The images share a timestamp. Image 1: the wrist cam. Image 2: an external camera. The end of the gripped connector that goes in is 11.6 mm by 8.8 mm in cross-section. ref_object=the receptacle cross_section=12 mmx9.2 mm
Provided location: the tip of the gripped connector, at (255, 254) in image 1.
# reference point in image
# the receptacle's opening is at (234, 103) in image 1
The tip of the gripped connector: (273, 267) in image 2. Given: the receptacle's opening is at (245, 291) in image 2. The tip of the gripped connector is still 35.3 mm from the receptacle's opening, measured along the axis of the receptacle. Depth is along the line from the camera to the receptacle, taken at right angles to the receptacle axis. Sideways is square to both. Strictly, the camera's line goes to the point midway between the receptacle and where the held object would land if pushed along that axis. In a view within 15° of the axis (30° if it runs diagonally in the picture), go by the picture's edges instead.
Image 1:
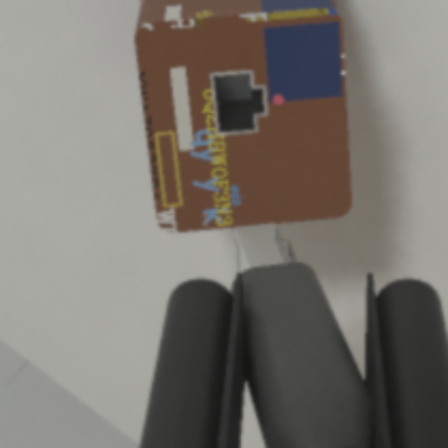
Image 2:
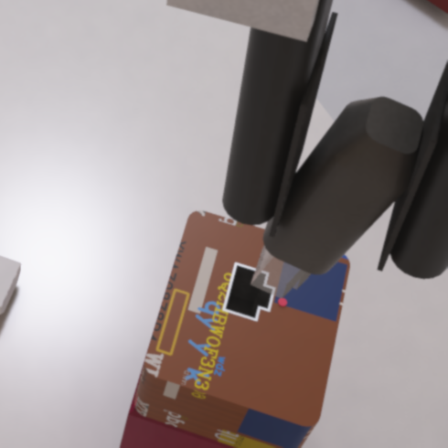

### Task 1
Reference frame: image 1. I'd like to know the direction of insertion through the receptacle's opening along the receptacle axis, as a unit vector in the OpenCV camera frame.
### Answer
[-0.07, -0.36, 0.93]

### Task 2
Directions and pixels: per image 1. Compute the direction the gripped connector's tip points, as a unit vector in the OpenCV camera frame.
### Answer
[-0.23, -0.35, 0.91]

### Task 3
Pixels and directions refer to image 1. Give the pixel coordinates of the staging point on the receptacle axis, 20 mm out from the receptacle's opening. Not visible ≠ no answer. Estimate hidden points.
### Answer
(236, 148)

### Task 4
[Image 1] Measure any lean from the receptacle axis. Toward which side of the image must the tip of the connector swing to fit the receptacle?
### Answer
Right

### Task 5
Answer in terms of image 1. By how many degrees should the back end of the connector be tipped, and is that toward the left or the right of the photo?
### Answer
8.8°, toward the left.

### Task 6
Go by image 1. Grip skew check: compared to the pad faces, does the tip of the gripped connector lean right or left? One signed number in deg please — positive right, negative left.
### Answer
-13.1

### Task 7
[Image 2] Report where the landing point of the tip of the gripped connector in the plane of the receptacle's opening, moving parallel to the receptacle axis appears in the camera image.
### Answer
(242, 341)

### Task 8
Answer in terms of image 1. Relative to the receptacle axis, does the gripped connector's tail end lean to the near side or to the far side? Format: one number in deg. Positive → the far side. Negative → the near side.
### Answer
-0.1

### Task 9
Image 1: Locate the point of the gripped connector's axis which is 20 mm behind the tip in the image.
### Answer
(280, 321)

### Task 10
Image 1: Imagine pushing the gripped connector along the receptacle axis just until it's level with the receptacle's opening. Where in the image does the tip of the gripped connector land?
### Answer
(249, 160)

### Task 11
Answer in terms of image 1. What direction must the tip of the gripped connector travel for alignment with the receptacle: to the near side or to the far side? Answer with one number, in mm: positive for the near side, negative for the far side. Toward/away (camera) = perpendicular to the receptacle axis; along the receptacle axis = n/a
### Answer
+12.4

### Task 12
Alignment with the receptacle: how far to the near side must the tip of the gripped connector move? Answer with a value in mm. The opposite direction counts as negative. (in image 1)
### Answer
+12.4

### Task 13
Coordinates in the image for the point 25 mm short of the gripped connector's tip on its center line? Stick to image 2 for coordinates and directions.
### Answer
(322, 210)
